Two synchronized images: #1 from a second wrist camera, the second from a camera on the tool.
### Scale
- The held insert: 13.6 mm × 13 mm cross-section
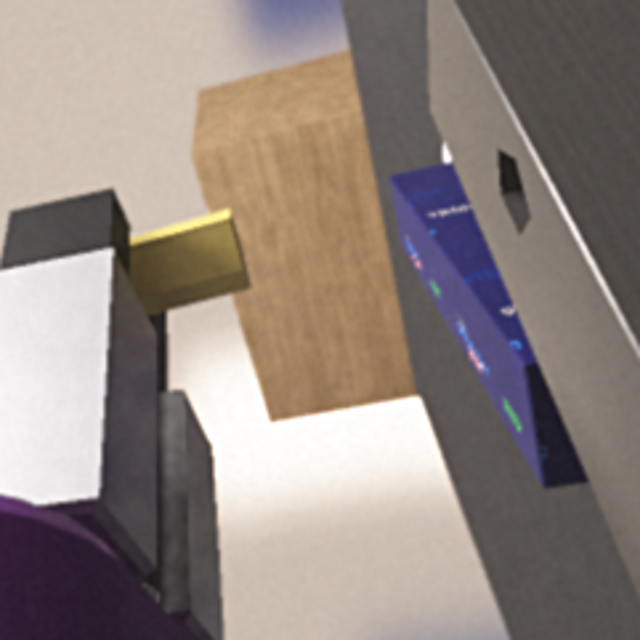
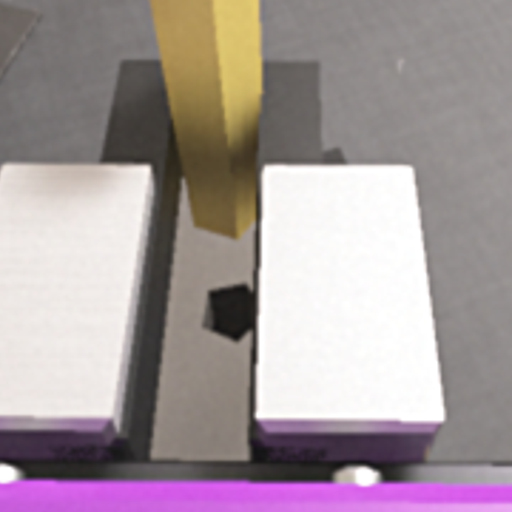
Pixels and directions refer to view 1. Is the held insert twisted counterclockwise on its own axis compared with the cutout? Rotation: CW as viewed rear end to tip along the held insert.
Yes
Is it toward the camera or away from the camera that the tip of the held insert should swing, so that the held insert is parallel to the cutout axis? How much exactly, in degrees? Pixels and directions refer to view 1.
Toward, 2 deg
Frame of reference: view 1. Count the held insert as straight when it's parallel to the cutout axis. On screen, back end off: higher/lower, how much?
Lower, 3°
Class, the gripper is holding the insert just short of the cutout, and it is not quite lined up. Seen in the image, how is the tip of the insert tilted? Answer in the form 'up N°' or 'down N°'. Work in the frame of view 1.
up 3°
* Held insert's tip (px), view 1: (239, 247)
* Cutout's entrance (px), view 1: (512, 190)
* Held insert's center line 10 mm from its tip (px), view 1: (180, 263)
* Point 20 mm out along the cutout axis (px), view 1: (379, 221)
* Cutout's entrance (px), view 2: (232, 311)
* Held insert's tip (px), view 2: (227, 205)
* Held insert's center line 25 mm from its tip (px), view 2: (218, 127)
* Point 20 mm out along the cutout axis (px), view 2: (227, 266)
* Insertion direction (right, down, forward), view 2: [-0.01, 0.68, 0.74]
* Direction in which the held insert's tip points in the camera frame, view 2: [0.00, 0.63, 0.77]
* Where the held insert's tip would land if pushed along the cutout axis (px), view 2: (236, 310)
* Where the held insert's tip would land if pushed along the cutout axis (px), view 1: (512, 185)
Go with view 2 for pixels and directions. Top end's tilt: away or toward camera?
toward
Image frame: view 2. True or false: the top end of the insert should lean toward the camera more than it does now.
False
